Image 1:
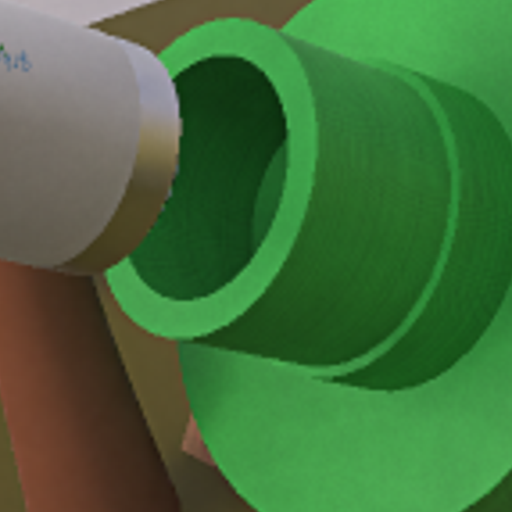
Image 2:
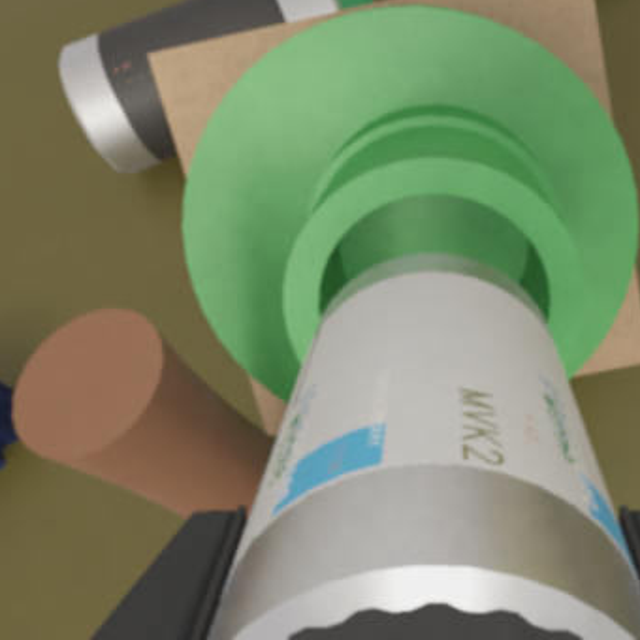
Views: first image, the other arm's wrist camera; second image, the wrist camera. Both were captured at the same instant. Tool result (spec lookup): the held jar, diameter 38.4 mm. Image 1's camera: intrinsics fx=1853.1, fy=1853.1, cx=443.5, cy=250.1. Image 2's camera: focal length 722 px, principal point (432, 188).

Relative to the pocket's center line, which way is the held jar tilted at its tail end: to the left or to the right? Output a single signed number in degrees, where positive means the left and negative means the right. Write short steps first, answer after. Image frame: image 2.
Leading end at (432, 362)
30 mm back along its center line: (432, 485)
If it were straight, that would be at (432, 485)
The difference has a component of 0.3 px to the right
At about 8.4 px/mm, that's 0.3 / 8.4 = 0.0 mm
Its tail end leans asin(0.0 / 30) = 0° that way
=> 0
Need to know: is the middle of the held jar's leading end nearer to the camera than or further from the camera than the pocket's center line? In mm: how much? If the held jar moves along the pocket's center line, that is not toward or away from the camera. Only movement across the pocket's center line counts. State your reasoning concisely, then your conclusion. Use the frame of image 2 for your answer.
Image 2: leading end at (432, 362), pocket at (434, 305)
Image 1: leading end at (110, 161), pocket at (200, 176)
Let g be the gap along the axis, d the offset away from image 2's camera, and s the offset to the right in image 2
s ≈ -0.3 mm
In image 2 it looks 9.0 mm out along the axis: 0.41 g + 0.91 d = 9.0
In image 1 it looks 14.5 mm out along the axis: 0.78 g + 0.16 d - 0.61 s = 14.5
Solving: g = 18.0 mm, d = 1.8 mm
=> 1.8 mm further
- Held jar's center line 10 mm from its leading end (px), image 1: (60, 147)
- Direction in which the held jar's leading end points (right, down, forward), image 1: [0.66, 0.19, 0.73]
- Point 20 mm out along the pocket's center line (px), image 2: (434, 358)
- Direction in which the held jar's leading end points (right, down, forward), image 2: [0.00, -0.26, 0.97]
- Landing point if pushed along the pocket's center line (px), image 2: (432, 314)
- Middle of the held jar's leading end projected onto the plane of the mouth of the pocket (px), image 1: (195, 185)
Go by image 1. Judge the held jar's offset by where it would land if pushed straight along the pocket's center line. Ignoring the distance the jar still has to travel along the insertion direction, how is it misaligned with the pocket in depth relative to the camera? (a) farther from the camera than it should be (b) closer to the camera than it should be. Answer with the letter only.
a
